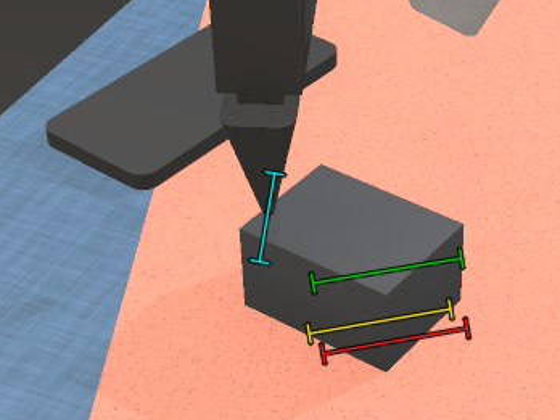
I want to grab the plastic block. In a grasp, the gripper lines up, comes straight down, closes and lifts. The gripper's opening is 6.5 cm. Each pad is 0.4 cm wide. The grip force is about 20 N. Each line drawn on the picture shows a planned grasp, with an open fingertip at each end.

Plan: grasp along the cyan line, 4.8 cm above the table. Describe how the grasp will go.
The fingers miss it, and close on air.
